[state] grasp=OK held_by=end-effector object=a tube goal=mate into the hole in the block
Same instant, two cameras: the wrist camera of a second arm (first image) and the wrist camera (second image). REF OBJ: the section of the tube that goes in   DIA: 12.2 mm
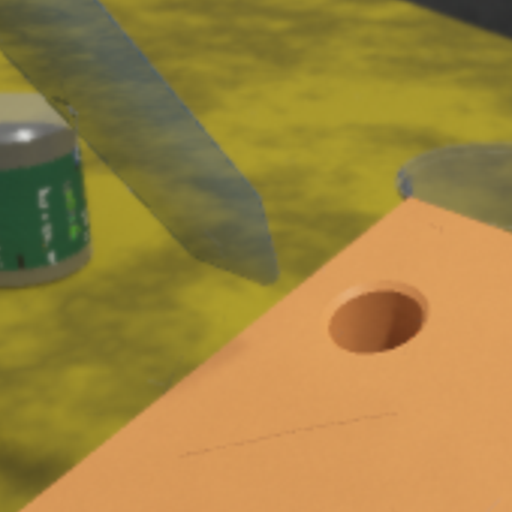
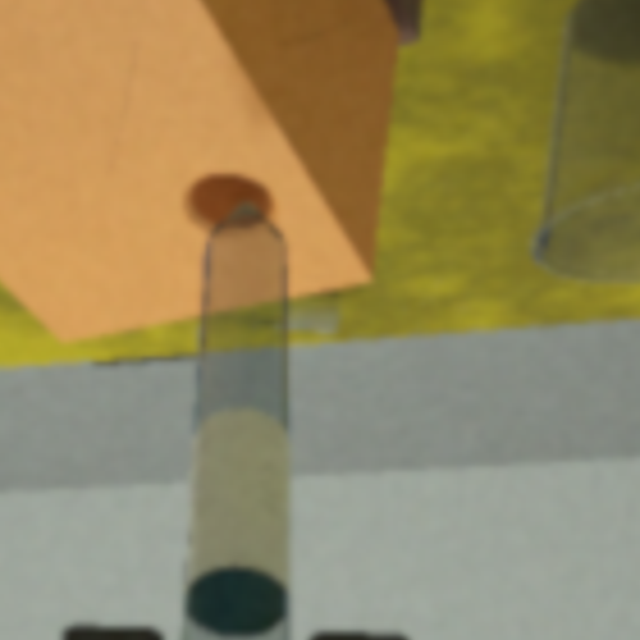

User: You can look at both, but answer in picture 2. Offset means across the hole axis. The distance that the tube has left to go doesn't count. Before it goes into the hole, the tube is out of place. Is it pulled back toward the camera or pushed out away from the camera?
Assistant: Pulled back

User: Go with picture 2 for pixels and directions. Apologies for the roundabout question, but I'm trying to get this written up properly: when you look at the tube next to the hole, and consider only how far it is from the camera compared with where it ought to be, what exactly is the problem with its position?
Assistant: It's too close to the camera

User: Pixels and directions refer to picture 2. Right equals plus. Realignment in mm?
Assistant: -2.7 mm

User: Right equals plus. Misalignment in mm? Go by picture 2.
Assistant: 2.7 mm

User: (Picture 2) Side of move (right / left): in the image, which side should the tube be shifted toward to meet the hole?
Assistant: Left

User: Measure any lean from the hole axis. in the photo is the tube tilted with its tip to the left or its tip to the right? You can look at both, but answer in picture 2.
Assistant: left

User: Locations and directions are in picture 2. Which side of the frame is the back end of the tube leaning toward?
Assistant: Right

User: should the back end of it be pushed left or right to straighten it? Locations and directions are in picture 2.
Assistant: left

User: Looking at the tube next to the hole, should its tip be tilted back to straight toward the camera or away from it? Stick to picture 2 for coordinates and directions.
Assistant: Its tip should be tilted back toward the camera.

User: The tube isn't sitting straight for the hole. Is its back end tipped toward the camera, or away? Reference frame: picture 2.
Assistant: Toward

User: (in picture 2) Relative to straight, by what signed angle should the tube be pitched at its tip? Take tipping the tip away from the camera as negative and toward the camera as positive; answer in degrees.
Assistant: +22°
